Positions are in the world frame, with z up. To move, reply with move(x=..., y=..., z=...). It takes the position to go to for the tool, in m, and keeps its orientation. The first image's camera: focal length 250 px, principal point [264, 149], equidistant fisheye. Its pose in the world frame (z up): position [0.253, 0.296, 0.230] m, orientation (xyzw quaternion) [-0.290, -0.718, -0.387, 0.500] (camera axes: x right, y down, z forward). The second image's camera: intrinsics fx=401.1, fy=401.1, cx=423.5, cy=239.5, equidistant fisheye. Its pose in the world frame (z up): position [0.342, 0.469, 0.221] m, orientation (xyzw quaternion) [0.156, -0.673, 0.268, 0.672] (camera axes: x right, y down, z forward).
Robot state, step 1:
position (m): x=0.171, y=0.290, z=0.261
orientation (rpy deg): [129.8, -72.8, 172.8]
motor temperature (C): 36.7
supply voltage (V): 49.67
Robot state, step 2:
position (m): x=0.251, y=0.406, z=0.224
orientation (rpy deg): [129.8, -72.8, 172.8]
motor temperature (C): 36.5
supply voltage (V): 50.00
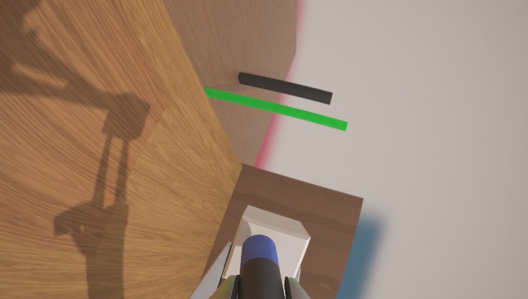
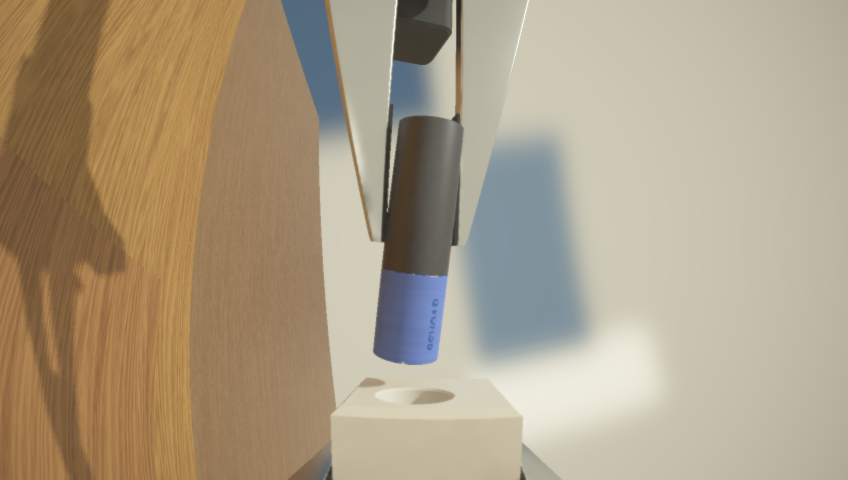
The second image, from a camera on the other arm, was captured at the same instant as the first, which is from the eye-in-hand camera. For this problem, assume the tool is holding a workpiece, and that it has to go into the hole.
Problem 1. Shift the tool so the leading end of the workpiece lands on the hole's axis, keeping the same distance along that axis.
move(x=0.263, y=0.412, z=0.227)
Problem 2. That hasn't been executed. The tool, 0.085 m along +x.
move(x=0.336, y=0.406, z=0.224)
